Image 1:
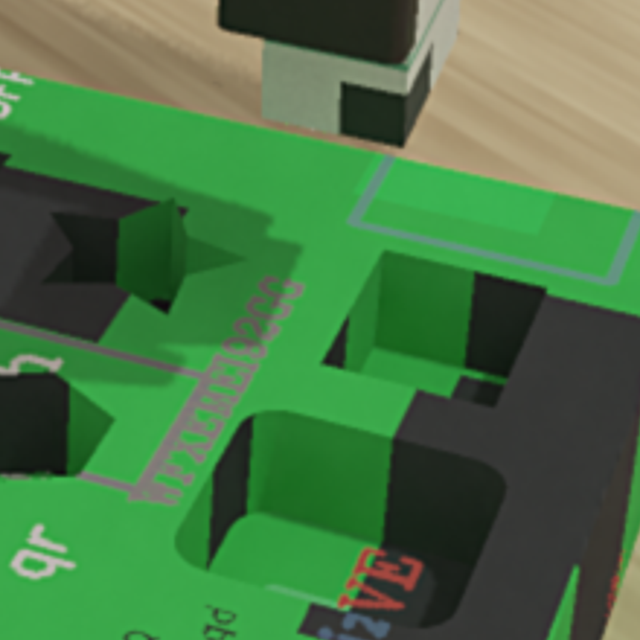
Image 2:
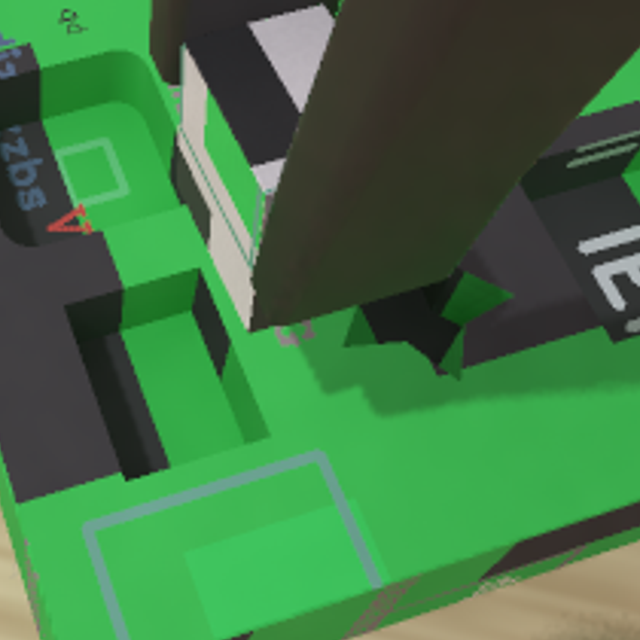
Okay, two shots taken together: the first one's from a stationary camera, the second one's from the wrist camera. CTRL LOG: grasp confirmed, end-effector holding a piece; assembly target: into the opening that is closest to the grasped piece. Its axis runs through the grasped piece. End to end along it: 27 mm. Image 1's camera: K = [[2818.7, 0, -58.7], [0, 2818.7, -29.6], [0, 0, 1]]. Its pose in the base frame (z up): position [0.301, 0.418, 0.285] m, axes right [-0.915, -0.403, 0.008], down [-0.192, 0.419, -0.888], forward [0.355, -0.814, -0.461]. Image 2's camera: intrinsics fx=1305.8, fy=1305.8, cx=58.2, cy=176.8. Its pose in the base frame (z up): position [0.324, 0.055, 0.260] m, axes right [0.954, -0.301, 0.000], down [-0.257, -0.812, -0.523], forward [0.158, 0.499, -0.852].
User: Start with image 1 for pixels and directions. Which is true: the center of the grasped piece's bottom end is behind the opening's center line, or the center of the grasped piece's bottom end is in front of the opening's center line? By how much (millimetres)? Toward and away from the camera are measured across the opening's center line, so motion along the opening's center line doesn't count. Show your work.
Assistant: Image 1: leading end at [361, 76], opening at [436, 325]
Image 2: leading end at [276, 238], opening at [164, 369]
Let g be the gap along the axis, d the offset away from image 1's camera, and s the offset to the right in image 1
s ≈ -12.1 mm
In image 1 it looks 28.8 mm out along the axis: 0.83 g + 0.56 d + 0.01 s = 28.8
In image 2 it looks 18.6 mm out along the axis: 0.4 g - 0.68 d - 0.61 s = 18.6
Solving: g = 32.9 mm, d = 2.9 mm
So: 2.9 mm behind
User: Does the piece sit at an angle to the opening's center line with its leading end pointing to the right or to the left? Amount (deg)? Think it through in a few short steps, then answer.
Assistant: Leading end at [361, 76]
10 mm back along its center line: [364, 10]
If it were straight, that would be at [367, 4]
The difference has a component of 2.5 px to the left
At about 8.41 px/mm, that's 2.5 / 8.41 = 0.3 mm
Its top leans asin(0.3 / 10) = 2° that way, so its leading end points to the right
So: 2° right
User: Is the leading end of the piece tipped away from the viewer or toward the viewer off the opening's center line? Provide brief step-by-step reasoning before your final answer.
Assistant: Leading end at [361, 76]
10 mm back along its center line: [364, 10]
If it were straight, that would be at [367, 4]
The difference has a component of 5.5 px toward the viewer
At about 3.88 px/mm, that's 5.5 / 3.88 = 1.4 mm
Its top leans asin(1.4 / 10) = 8° that way, so its leading end points away from the viewer
So: away
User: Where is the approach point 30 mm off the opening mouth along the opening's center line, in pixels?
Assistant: [458, 119]
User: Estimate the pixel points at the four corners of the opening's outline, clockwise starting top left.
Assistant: [383, 249], [548, 287], [494, 408], [319, 364]
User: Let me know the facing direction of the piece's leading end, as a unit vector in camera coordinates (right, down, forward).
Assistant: [0.05, 0.82, 0.57]
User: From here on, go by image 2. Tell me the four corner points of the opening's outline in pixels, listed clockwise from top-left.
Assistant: [63, 305], [199, 266], [271, 436], [125, 482]
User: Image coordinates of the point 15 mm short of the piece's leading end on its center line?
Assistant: [286, 161]
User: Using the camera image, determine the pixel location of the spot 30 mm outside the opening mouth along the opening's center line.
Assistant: [180, 274]
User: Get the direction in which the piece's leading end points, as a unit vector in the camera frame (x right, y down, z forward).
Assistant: [0.05, 0.63, 0.77]
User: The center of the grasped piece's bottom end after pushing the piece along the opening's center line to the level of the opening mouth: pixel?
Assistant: [244, 346]
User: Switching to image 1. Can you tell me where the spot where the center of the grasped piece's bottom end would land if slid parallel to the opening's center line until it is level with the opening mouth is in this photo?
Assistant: [341, 301]
